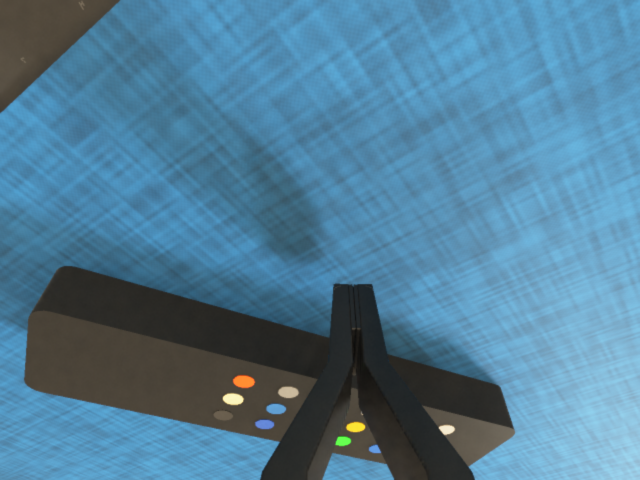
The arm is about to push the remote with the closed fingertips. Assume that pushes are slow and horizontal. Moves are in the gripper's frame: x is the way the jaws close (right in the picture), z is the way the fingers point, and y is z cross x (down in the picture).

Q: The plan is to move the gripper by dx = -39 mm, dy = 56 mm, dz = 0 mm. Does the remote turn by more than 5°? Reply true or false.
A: true

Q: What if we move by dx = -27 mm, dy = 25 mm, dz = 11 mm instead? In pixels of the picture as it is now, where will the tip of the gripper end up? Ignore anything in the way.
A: (269, 331)
